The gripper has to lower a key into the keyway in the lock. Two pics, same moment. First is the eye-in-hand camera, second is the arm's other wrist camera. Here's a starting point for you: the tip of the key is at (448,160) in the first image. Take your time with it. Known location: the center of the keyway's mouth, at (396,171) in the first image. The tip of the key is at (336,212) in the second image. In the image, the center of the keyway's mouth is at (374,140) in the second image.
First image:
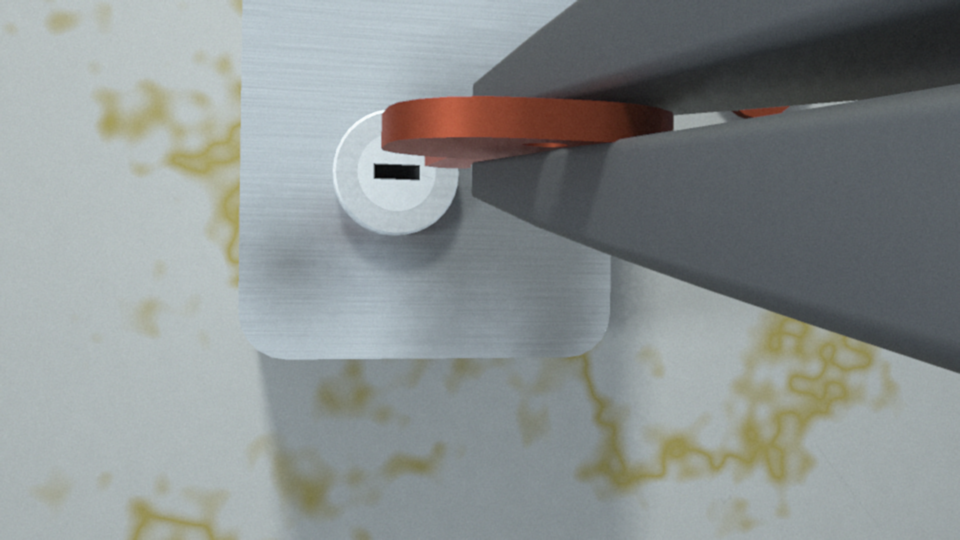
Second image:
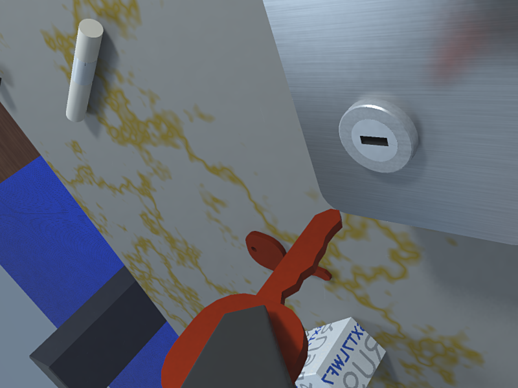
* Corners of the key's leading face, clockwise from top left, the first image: (440,151), (456,152), (455,168), (440,168)
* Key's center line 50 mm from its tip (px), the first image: (544,126)
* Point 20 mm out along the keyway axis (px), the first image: (411,158)
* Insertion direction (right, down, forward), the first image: [-0.20, 0.00, 0.98]
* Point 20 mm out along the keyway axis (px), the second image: (339,183)
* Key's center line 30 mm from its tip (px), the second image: (268,308)
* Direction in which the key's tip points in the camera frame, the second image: [0.55, -0.65, 0.53]
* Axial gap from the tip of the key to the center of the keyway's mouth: 29 mm
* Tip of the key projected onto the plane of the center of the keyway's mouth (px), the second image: (388,145)
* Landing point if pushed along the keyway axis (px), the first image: (419,179)

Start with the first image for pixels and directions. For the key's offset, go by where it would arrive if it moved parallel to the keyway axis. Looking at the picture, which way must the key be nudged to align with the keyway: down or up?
Up

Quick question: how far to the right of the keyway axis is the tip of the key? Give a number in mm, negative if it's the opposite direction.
4

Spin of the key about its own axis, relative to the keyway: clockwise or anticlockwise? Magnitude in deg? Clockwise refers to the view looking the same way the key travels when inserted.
0 degrees

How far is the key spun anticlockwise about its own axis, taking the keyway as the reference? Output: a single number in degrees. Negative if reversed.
0

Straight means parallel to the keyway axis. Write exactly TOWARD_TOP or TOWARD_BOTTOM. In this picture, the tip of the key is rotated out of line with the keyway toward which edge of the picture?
TOWARD_TOP

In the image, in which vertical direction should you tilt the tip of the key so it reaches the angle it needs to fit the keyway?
Down

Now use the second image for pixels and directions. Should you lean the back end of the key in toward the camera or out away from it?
toward
